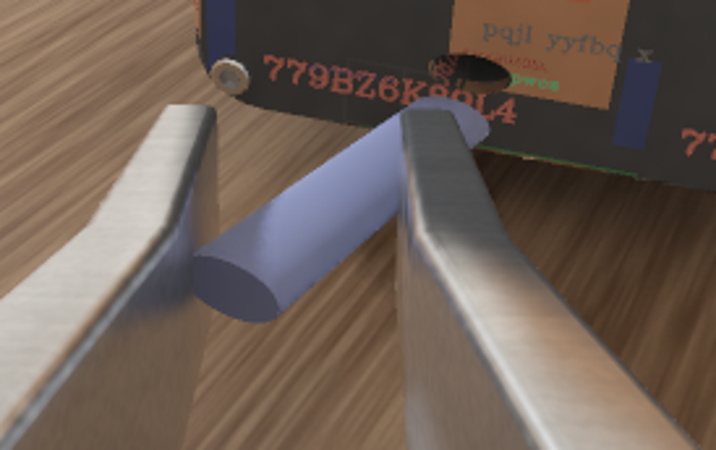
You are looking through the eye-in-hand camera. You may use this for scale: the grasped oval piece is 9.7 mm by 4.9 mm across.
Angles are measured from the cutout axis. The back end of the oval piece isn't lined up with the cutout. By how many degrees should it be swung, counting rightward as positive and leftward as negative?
+17°

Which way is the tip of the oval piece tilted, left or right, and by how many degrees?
Right, 17 degrees

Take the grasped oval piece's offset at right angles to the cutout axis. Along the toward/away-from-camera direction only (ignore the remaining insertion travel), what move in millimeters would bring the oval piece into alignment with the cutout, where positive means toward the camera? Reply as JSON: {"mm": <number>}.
{"mm": 1}

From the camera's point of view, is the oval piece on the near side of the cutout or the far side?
The far side.

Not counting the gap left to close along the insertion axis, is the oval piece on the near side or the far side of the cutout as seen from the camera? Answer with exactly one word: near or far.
far

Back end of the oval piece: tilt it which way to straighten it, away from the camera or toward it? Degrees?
Away from the camera, 8°

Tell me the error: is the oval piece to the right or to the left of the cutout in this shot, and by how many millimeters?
To the left, 1 millimeter

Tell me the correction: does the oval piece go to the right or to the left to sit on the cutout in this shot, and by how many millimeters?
To the right, 1 millimeter

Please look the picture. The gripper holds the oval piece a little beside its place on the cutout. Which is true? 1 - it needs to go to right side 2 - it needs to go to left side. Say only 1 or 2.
1
